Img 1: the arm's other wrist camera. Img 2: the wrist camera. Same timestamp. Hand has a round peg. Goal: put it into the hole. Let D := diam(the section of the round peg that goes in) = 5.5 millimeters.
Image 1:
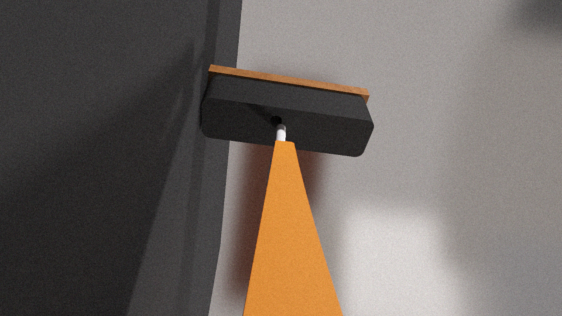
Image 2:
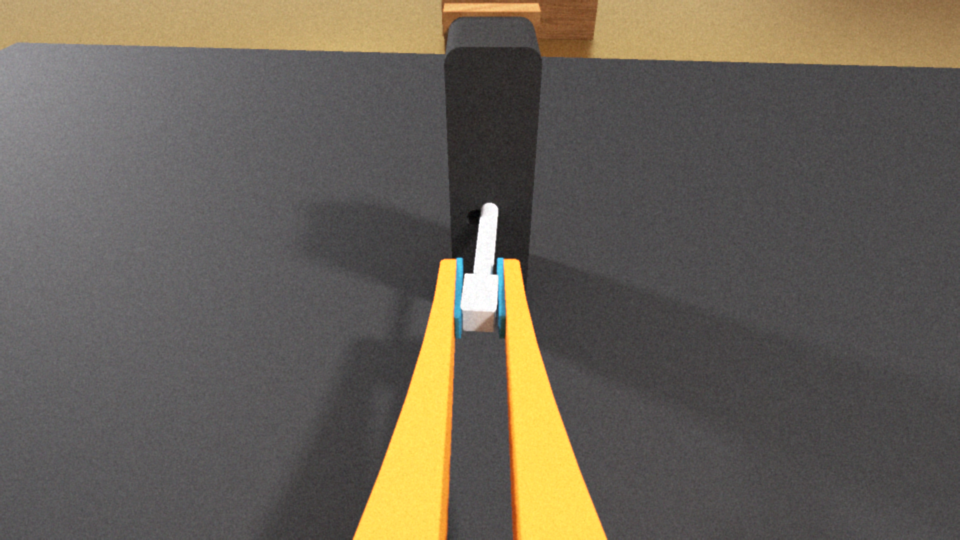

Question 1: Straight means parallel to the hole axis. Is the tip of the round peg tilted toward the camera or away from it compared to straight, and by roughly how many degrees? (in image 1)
Away from the camera, 4.5°
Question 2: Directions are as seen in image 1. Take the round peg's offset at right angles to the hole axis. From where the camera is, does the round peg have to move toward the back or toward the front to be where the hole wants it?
front
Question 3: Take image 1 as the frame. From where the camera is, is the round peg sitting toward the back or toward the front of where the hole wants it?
back
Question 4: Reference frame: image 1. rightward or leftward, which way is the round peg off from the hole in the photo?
rightward
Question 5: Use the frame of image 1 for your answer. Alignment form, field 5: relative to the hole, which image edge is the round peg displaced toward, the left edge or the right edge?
Right edge
